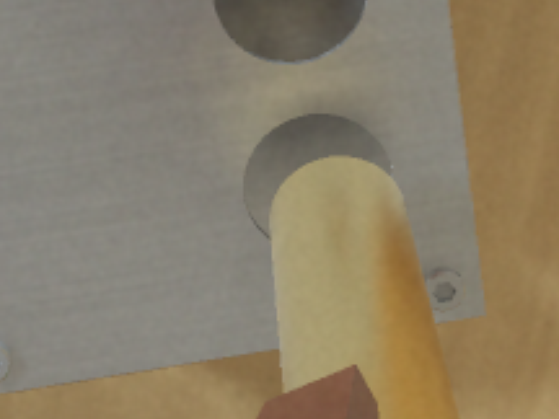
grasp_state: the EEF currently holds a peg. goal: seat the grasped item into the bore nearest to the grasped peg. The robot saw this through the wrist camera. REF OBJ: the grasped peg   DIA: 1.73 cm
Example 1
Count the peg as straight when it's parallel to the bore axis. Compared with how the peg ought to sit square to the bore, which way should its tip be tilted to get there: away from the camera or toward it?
Away from the camera

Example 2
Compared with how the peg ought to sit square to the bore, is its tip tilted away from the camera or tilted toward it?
Toward it

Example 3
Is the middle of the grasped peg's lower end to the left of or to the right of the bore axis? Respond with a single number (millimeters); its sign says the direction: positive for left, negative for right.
-2

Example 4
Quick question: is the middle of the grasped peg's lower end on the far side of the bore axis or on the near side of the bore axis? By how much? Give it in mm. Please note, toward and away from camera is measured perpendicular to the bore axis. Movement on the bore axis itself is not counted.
Far side, 1 mm
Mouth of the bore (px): [318, 185]
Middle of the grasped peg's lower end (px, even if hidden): [337, 214]
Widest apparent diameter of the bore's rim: 151 px
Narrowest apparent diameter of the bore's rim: 140 px
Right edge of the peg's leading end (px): [394, 204]
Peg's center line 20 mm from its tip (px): [350, 291]
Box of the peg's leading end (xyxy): [278, 161, 395, 266]
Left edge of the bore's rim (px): [244, 199]
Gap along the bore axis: 10 mm
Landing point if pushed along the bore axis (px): [332, 187]
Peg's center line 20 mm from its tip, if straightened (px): [348, 275]
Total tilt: 6 degrees
